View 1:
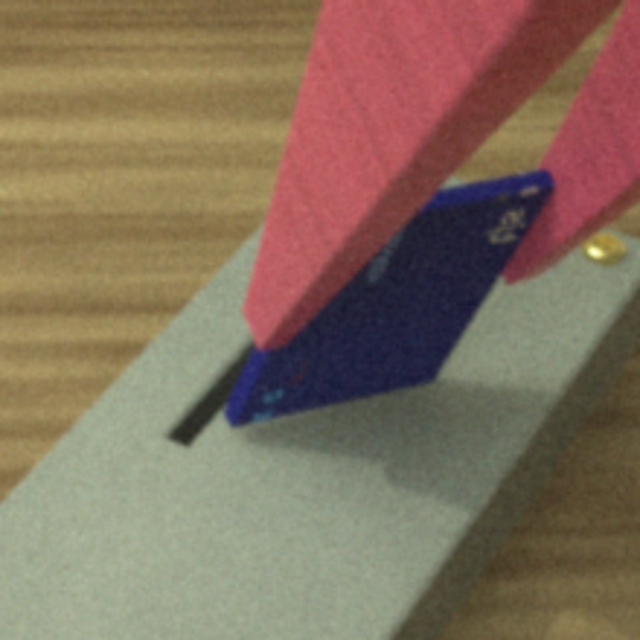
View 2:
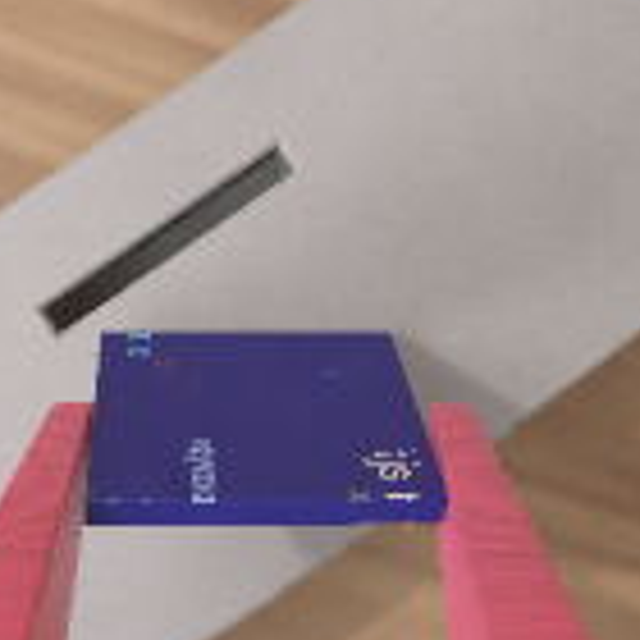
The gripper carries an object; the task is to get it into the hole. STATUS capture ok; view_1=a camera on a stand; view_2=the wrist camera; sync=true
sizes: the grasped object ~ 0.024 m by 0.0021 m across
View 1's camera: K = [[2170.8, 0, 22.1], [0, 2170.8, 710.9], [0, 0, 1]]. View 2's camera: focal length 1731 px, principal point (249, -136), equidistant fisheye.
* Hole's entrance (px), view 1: (232, 377)
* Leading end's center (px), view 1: (329, 398)
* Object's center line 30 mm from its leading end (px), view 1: (434, 211)
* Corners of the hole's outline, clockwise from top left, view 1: (273, 313), (295, 321), (188, 444), (165, 435)
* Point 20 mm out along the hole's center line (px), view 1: (251, 215)
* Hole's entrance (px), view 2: (168, 240)
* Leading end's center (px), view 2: (245, 343)
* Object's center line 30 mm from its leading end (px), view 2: (266, 500)
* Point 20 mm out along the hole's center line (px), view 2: (156, 233)
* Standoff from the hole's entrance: 1.7 mm
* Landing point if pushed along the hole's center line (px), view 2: (245, 342)
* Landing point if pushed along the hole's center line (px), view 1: (327, 411)
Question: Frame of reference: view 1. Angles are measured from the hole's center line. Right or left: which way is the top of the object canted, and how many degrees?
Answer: Right, 13 degrees
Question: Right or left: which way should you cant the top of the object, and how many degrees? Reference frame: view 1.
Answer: Left, 13 degrees
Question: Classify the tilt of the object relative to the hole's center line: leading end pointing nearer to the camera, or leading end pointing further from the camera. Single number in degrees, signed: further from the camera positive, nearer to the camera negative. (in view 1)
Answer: 15
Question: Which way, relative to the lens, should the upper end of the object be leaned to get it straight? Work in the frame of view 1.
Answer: Away from the lens
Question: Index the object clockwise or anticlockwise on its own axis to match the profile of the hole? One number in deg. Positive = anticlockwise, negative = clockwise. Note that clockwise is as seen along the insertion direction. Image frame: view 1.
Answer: 36
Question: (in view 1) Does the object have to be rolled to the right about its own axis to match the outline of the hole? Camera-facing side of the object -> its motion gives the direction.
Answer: Yes
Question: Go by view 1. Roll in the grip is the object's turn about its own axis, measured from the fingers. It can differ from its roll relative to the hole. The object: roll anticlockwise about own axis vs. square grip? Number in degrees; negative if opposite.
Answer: -1
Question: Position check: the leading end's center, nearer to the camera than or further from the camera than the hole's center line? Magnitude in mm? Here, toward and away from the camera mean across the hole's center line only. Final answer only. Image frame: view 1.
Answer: Nearer, 3.7 mm
